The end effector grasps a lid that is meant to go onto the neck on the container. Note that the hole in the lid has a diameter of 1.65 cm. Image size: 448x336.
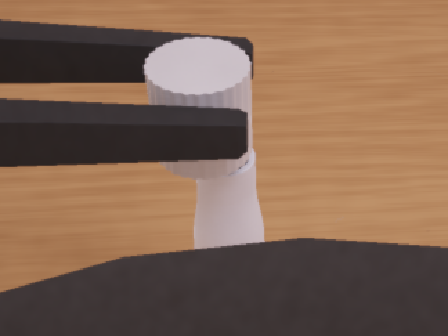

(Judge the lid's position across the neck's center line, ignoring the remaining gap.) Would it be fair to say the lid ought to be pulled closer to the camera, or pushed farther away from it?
pushed
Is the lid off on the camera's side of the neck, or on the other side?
the camera's side
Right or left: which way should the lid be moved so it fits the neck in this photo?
right
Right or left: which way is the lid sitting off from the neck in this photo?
left
